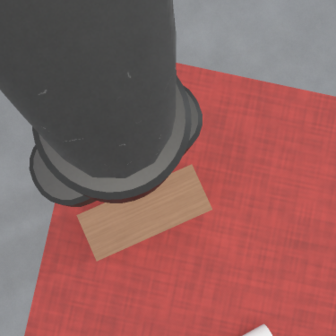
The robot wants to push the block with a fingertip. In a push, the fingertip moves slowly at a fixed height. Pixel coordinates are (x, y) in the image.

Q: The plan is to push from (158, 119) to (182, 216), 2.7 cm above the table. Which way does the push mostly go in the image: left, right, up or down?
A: down

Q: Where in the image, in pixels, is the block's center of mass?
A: (143, 212)

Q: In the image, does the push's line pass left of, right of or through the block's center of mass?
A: Right of it

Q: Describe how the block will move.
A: It slides, and turns clockwise by about 40° (seen from above).
